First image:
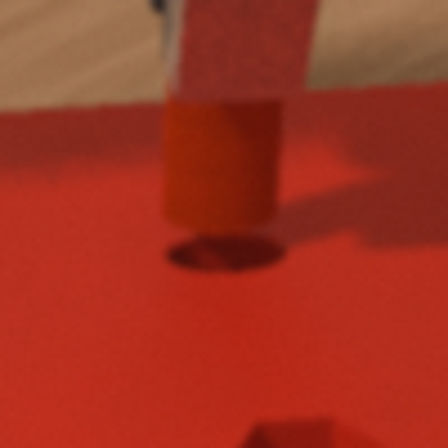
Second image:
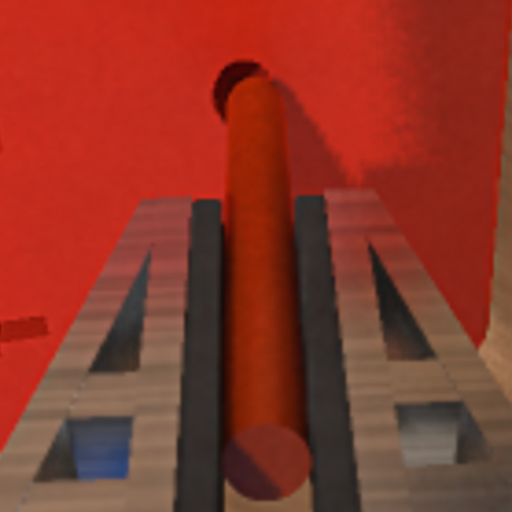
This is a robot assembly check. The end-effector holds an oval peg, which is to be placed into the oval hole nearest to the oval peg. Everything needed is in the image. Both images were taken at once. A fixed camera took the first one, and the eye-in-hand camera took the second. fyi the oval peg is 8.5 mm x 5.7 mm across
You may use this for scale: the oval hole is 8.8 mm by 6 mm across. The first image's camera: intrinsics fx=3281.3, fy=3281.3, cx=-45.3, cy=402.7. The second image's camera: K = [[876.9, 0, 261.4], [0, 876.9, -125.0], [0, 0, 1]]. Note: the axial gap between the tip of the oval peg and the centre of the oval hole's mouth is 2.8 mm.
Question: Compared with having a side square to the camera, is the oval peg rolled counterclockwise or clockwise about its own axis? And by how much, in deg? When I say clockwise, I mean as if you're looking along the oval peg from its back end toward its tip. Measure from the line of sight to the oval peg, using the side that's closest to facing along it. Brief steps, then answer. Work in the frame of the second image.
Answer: Across its tip, its midline runs from [226, 112] to [285, 110]
Square to the camera, that would run from [226, 112] to [285, 110]
So it's rolled about 0°
Answer: 0°
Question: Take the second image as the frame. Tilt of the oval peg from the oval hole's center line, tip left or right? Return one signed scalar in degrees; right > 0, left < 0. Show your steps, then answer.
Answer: Tip at [255, 111]
30 mm back along its center line: [265, 427]
If it were straight, that would be at [308, 423]
The difference has a component of 43.5 px left
At about 15.18 px/mm, that's 43.5 / 15.18 = 2.9 mm
Its back end leans asin(2.9 / 30) = 6° that way, so its tip points right
Answer: +6
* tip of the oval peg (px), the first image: [219, 212]
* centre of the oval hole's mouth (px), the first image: [226, 252]
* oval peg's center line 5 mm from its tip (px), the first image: [222, 153]
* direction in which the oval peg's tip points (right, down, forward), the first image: [0.01, 0.81, 0.58]
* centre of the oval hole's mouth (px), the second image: [244, 96]
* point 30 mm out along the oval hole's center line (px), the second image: [289, 388]
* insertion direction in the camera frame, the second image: [-0.12, -0.45, 0.89]
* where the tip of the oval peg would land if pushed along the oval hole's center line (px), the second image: [252, 92]
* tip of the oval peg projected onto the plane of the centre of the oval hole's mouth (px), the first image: [218, 247]
